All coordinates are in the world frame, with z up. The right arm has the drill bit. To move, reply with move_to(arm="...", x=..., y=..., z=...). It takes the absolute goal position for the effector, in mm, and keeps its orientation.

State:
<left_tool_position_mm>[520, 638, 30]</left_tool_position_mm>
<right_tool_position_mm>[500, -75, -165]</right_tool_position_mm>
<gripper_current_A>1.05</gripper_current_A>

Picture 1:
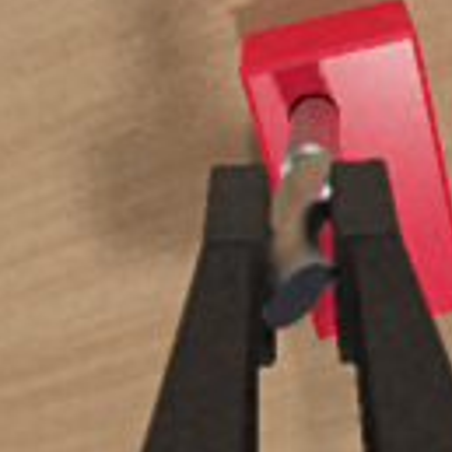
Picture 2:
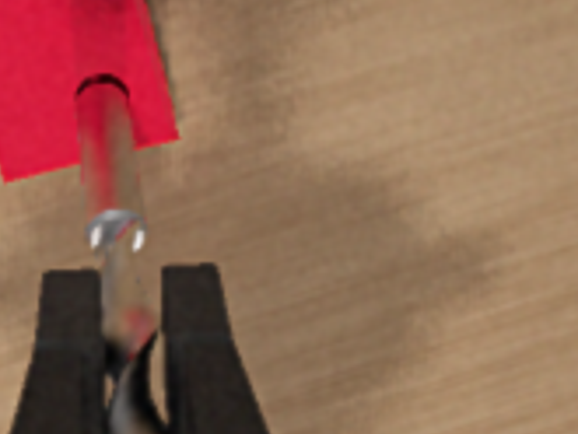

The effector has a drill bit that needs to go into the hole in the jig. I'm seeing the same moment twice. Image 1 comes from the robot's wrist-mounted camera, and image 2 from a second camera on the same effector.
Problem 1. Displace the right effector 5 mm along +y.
move_to(arm="right", x=500, y=-70, z=-165)
